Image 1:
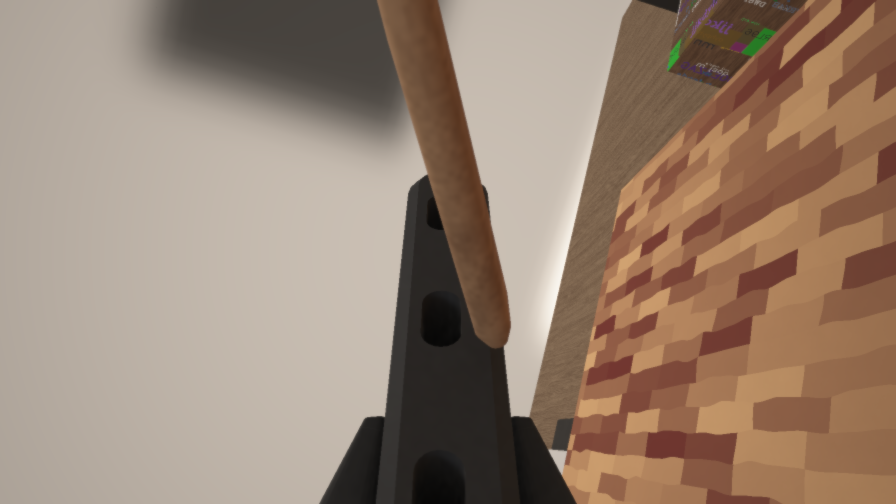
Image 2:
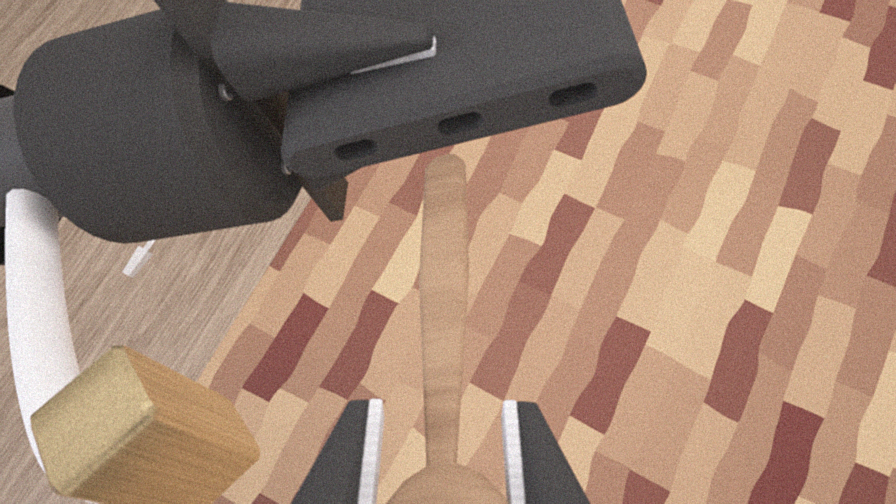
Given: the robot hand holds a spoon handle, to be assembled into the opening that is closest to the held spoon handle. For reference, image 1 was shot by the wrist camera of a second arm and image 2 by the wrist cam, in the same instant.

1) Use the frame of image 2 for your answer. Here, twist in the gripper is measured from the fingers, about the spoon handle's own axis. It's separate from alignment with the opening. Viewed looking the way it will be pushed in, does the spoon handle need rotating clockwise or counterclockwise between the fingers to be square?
clockwise
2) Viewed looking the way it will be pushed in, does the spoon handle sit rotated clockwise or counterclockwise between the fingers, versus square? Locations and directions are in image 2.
counterclockwise
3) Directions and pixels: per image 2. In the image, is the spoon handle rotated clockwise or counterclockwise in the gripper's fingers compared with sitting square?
counterclockwise
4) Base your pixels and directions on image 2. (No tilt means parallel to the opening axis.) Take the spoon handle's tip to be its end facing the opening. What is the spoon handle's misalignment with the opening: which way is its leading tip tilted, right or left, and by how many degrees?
Right, 3 degrees
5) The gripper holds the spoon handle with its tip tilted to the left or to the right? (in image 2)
The tip is tilted to the right.
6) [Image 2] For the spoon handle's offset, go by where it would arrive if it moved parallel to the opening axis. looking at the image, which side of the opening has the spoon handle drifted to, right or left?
left
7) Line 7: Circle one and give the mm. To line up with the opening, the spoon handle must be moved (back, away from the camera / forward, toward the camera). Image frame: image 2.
Forward, toward the camera, 9.3 mm
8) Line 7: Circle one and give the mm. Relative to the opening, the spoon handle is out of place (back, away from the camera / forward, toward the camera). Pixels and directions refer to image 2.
Back, away from the camera, 9.3 mm
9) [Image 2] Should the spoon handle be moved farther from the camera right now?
No
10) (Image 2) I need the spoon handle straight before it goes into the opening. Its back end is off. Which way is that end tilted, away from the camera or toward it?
Toward the camera.
